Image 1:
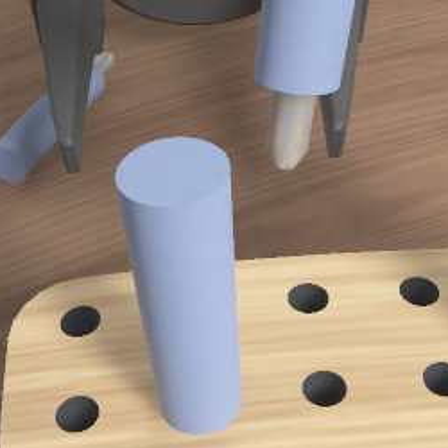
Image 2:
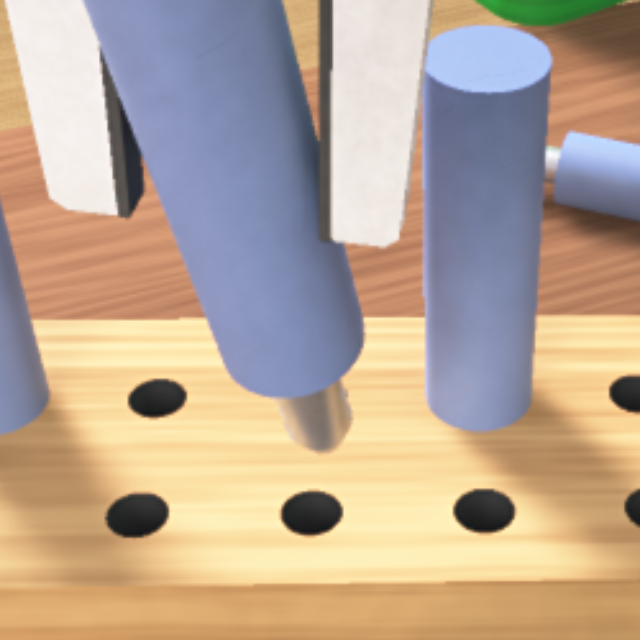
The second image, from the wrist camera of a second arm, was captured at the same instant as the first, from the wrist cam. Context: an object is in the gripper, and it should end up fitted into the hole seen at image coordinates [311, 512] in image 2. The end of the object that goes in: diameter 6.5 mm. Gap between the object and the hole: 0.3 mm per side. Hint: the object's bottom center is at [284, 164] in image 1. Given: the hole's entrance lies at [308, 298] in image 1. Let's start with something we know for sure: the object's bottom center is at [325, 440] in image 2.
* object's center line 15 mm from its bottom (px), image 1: [296, 79]
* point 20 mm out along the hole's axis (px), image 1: [312, 209]
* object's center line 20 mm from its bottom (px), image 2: [281, 303]
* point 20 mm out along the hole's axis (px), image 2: [298, 378]
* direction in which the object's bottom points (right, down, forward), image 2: [0.10, 0.53, 0.84]
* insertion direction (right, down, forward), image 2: [-0.01, 0.68, 0.74]
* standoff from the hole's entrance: 21.1 mm
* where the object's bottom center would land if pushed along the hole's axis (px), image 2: [336, 582]
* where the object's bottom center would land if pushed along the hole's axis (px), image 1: [283, 257]
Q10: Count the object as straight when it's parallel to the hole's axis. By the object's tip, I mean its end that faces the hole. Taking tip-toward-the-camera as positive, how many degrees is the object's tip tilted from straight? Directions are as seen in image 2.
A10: -9 degrees
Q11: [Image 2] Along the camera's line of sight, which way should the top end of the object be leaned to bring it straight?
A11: Away from the camera
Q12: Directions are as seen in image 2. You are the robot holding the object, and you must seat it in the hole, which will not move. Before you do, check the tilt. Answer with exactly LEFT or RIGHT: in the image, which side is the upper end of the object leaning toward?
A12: LEFT
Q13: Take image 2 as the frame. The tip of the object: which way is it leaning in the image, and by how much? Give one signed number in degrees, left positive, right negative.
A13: -8°
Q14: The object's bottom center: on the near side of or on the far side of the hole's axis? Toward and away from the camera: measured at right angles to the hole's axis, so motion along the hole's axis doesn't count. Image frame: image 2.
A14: near side
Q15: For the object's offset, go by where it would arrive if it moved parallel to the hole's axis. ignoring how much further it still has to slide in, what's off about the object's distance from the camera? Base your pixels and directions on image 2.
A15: it's too close
